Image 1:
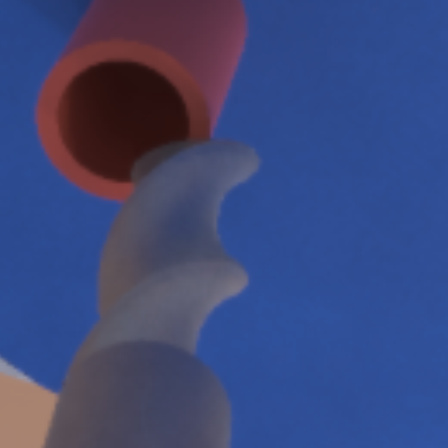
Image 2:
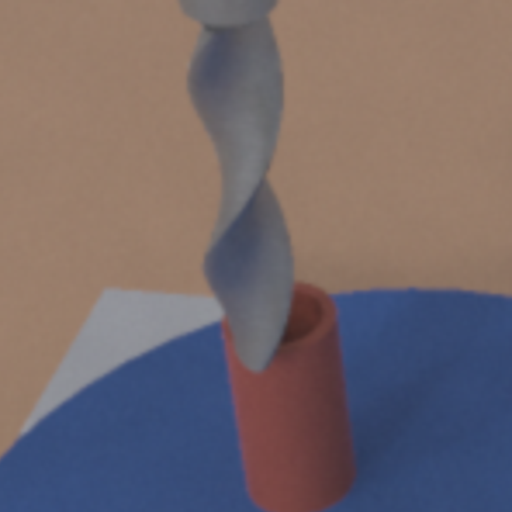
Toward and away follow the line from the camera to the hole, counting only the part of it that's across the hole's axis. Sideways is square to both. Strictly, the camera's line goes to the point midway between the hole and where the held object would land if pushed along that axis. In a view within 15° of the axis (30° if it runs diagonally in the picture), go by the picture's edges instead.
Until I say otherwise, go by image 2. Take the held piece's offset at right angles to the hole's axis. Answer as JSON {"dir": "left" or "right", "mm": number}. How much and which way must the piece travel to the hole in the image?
{"dir": "right", "mm": 3.5}

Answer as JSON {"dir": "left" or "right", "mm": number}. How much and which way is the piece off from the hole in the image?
{"dir": "left", "mm": 3.5}

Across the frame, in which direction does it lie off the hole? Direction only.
left

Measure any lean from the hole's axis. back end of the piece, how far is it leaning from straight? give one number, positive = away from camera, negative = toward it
-4°

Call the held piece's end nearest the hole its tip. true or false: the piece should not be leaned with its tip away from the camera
true

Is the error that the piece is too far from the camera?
No

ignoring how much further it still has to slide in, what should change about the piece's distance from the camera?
make it farther

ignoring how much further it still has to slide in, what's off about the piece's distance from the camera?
it's too close

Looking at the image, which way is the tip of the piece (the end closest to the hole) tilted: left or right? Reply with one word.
left
